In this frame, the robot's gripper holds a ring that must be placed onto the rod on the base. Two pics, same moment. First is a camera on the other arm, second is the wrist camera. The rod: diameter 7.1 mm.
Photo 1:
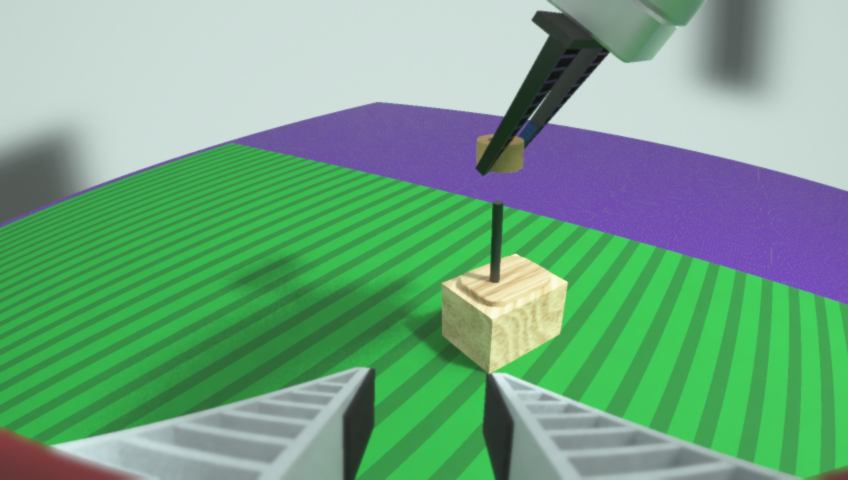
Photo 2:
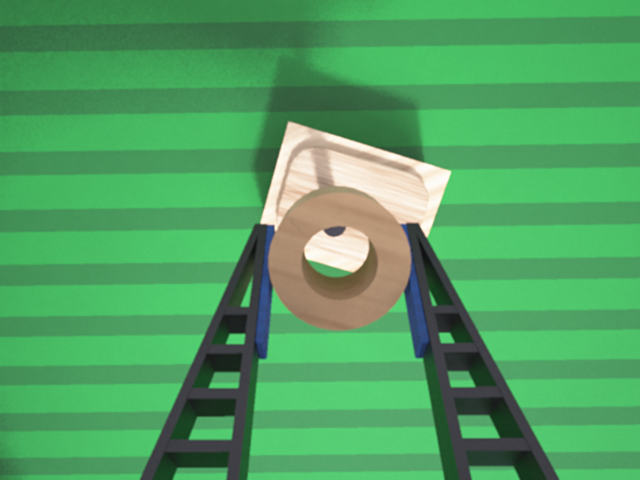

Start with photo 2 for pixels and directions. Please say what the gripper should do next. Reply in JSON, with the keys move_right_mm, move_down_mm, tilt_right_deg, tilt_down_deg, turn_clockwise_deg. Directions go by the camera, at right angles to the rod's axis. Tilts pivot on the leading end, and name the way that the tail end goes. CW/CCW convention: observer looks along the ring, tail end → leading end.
{"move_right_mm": 0.3, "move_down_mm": -0.7, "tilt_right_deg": 0, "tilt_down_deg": 0, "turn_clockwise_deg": 0}
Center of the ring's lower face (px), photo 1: (499, 165)
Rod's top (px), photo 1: (498, 202)
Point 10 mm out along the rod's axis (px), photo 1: (498, 187)
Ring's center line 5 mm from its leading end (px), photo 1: (500, 157)
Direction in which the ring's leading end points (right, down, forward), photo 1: [0.03, 0.90, 0.44]
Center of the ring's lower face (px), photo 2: (336, 245)
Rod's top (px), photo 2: (334, 225)
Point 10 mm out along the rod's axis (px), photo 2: (335, 231)
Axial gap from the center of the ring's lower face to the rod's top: 24 mm
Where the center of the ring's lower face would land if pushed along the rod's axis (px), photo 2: (333, 227)
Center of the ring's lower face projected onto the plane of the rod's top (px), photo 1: (498, 202)
